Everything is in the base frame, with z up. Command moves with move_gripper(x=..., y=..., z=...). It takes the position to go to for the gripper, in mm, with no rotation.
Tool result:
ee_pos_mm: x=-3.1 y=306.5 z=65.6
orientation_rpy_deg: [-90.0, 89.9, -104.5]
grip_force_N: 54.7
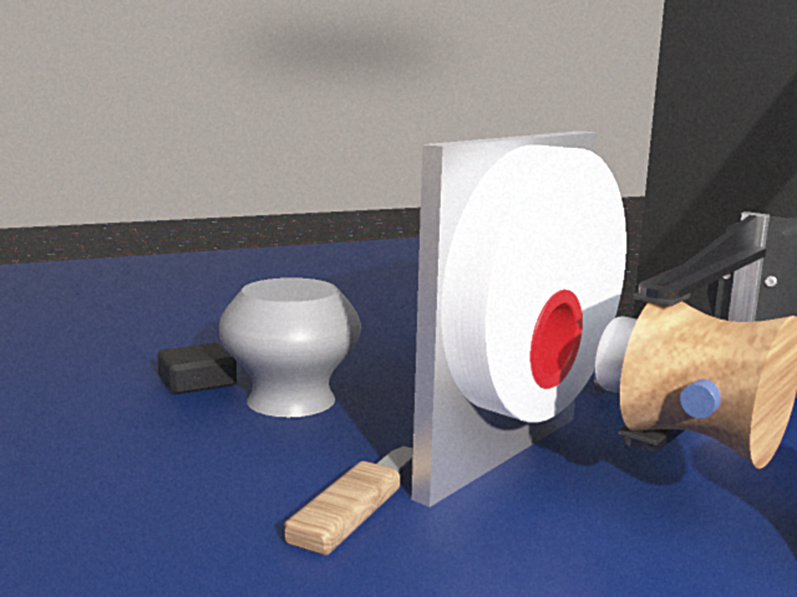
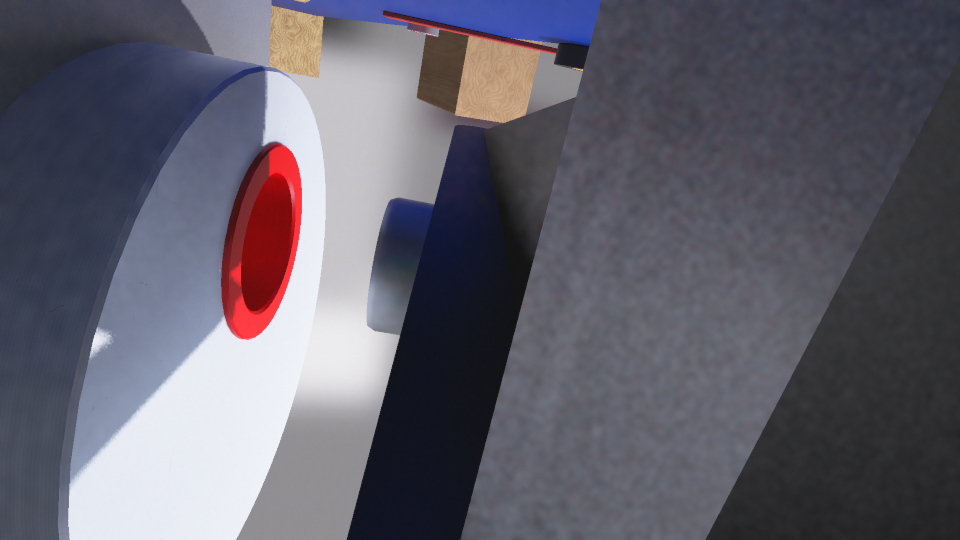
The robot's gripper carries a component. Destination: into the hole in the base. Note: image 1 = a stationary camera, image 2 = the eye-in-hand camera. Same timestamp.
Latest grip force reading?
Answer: 54.7 N
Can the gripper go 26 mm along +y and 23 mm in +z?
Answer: move_gripper(x=-3.1, y=332.5, z=88.6)
